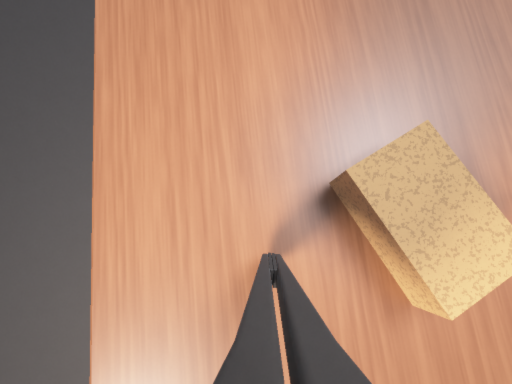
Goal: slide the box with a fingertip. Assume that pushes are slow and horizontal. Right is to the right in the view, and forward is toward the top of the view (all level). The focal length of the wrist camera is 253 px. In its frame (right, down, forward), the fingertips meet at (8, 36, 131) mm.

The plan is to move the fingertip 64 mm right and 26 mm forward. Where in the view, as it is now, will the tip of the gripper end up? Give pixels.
(388, 212)

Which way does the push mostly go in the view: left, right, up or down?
right

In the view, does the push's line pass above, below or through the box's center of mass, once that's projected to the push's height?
Above it

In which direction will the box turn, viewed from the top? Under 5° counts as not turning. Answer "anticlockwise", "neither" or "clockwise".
clockwise
